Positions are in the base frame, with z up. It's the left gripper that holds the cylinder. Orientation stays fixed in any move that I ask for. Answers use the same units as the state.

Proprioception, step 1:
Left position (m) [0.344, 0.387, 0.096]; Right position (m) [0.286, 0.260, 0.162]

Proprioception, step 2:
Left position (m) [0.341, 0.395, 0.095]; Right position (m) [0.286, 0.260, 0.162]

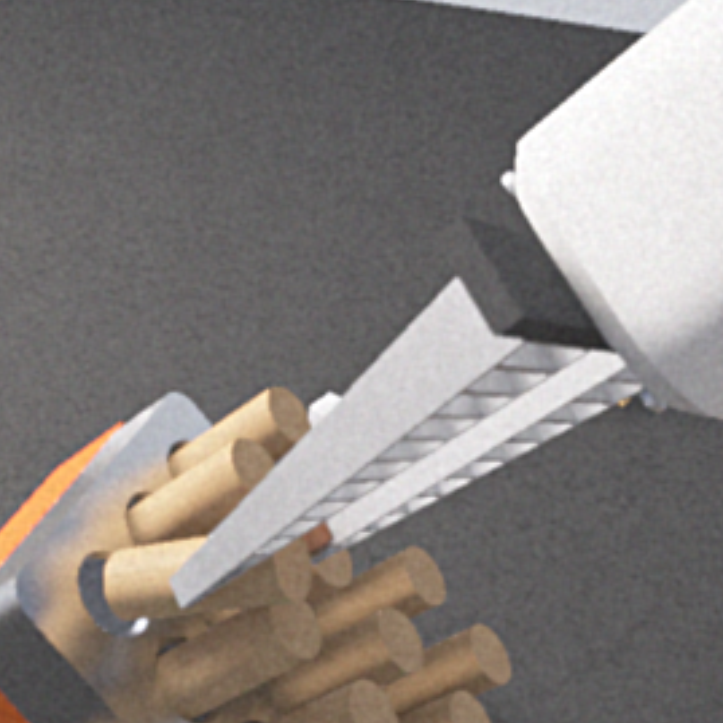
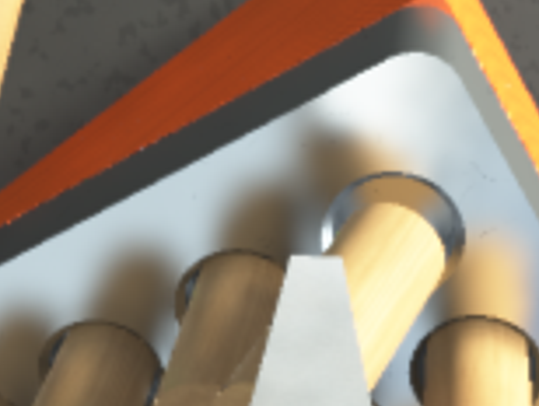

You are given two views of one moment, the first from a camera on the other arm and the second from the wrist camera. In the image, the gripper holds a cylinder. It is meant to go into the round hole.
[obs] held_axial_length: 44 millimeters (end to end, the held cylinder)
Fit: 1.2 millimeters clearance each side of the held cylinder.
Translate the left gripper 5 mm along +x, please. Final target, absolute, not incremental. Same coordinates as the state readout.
[0.346, 0.395, 0.095]
